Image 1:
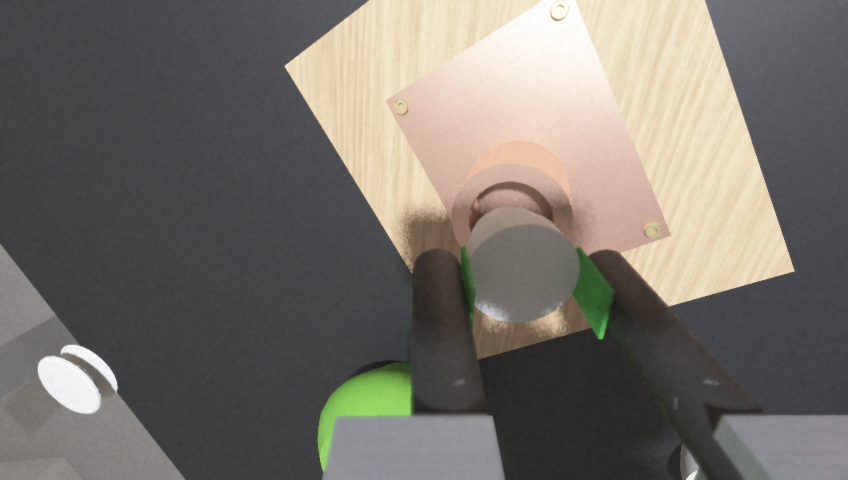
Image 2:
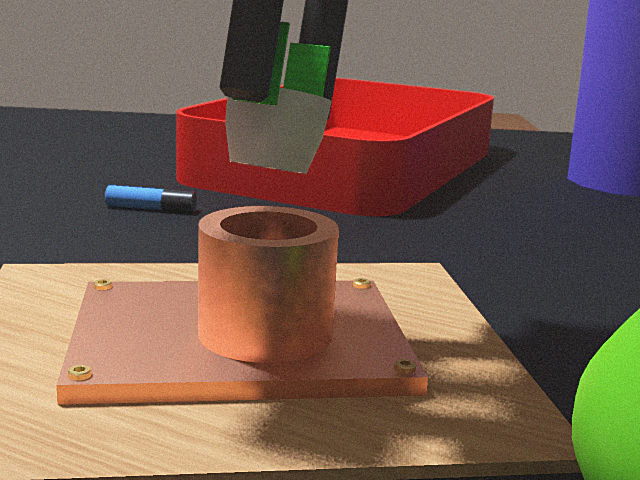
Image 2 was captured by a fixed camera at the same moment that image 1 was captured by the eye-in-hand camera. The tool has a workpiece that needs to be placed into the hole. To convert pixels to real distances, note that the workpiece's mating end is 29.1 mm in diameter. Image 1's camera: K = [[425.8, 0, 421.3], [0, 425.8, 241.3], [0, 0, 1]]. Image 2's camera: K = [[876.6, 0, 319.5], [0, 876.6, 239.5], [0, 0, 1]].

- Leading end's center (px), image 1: [506, 239]
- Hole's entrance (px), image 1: [510, 221]
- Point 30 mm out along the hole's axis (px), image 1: [502, 260]
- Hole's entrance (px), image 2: [269, 224]
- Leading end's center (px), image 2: [268, 167]
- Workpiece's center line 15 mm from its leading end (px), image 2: [276, 117]
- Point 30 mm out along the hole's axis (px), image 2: [272, 126]
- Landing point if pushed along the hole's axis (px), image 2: [266, 224]
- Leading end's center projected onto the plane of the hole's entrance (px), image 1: [510, 219]
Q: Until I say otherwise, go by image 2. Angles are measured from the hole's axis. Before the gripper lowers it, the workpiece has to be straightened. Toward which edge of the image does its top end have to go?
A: Left
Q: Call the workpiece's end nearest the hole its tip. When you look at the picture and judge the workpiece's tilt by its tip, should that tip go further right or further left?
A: The tip should go further right.
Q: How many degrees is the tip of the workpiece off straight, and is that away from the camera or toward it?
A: 14°, toward the camera
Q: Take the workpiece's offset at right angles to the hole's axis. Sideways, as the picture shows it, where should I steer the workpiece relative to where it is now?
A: Further right
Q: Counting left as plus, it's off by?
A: 0.8 mm
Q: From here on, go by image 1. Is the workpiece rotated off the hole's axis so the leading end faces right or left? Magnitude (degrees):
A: 16° left
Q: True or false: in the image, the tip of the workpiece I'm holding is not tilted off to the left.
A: False
